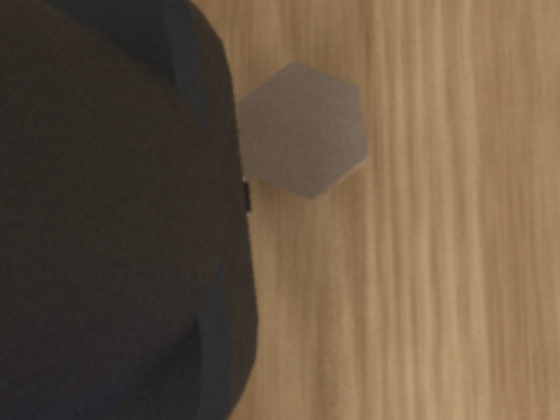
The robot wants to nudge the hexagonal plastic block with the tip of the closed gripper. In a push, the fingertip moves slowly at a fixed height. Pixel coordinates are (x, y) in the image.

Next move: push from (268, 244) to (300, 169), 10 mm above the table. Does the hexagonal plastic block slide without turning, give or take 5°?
Yes
